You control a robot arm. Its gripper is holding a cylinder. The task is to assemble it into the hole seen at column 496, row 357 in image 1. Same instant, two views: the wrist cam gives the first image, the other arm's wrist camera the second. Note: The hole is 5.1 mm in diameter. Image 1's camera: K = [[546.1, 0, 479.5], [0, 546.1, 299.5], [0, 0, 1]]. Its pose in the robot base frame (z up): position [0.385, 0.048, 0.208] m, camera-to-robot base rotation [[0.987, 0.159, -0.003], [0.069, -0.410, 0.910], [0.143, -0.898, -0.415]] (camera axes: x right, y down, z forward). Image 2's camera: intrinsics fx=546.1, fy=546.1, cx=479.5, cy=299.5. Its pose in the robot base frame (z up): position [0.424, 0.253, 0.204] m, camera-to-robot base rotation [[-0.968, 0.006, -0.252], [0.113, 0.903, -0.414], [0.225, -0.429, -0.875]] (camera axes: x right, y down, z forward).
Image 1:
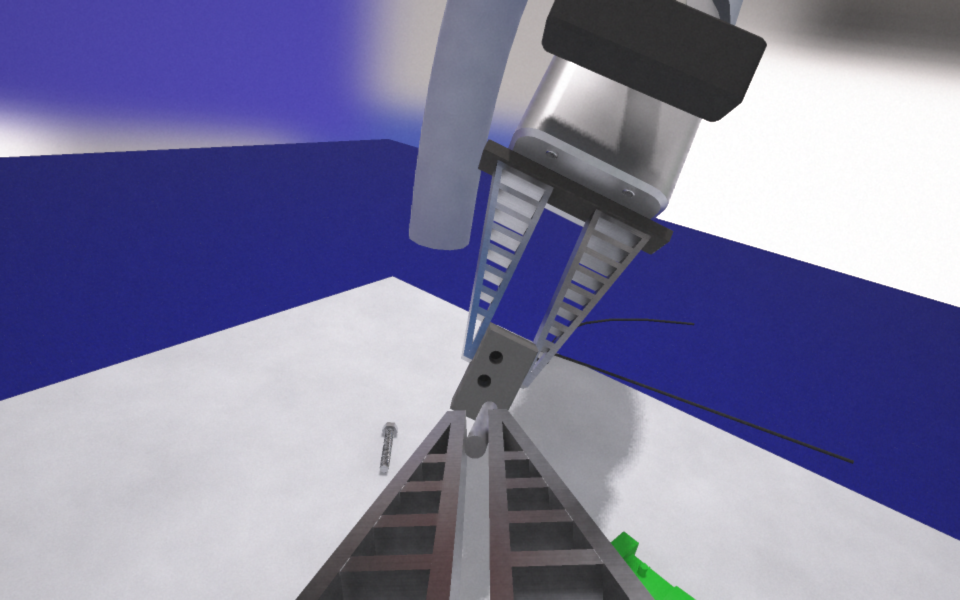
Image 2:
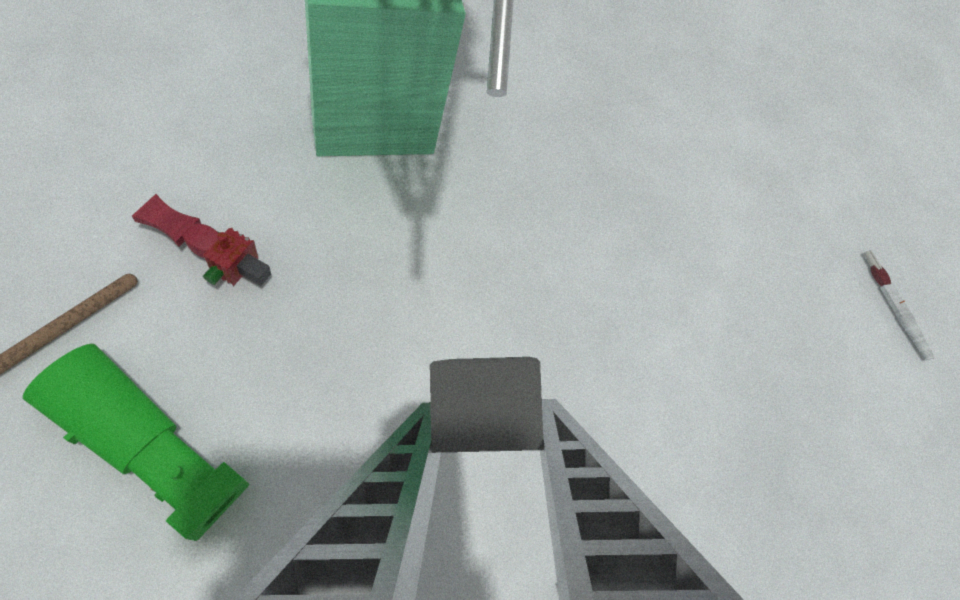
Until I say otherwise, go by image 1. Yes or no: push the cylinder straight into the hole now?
No. Swing the cylinder's back end 3.9° to the right and 6.5° toward the bottom of the picture, pivoting on its leading end. Shift the cylinder 2 mm to the right and 3 mm toward the top of the picture. Then guide it straight in.
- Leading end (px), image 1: (489, 409)
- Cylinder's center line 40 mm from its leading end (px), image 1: (475, 446)
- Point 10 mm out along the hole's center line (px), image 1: (496, 363)
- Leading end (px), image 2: (496, 93)
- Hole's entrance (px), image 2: (501, 358)
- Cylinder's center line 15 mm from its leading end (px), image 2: (502, 22)
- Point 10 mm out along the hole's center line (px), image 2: (500, 307)
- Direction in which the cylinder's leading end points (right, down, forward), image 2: [-0.08, 1.00, -0.02]
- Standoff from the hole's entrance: 56 mm
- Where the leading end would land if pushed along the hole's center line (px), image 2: (506, 358)
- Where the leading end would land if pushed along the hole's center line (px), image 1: (489, 366)
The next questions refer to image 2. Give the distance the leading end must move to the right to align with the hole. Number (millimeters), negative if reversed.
-1
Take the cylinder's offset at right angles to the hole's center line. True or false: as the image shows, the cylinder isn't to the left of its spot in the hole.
True
